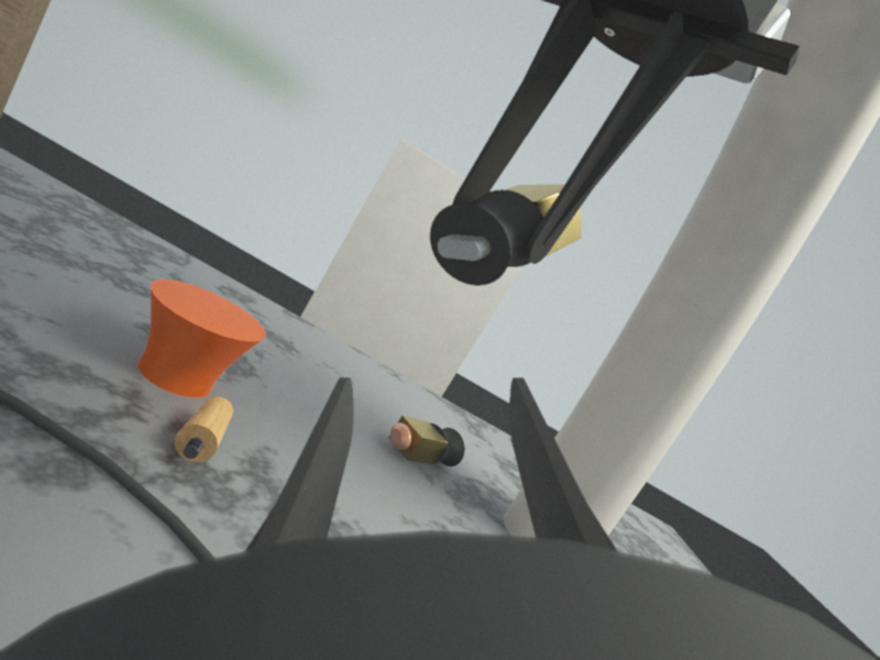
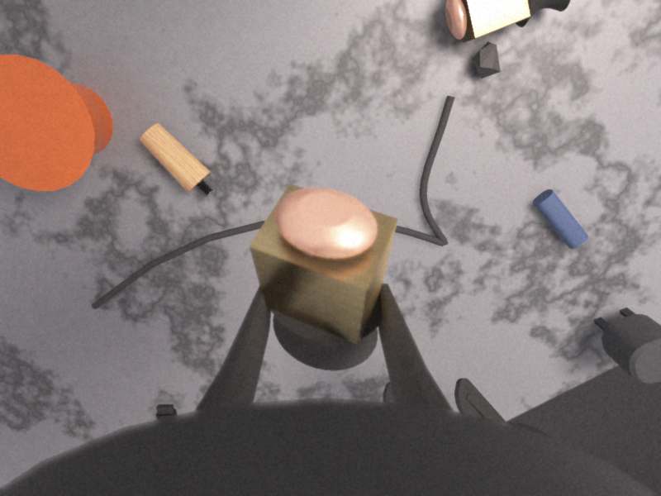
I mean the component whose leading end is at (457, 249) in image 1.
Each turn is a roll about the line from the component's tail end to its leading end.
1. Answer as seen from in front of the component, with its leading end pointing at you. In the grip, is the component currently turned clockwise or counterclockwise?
Counterclockwise
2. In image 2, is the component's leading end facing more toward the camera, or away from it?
Away
